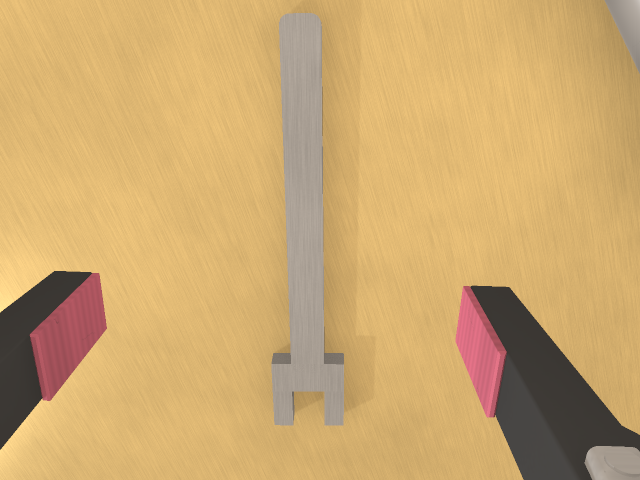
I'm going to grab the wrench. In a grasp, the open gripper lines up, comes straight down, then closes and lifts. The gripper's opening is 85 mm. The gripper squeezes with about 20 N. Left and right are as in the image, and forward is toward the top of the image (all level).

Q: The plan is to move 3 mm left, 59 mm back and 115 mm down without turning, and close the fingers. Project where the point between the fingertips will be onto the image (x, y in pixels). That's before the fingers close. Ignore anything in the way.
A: (299, 300)

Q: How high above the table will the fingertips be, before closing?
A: 6 mm

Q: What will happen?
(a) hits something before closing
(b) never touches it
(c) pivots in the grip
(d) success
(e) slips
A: d

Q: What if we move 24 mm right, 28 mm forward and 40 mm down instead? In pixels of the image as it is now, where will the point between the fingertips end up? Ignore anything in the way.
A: (374, 157)

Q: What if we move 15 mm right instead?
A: (344, 307)
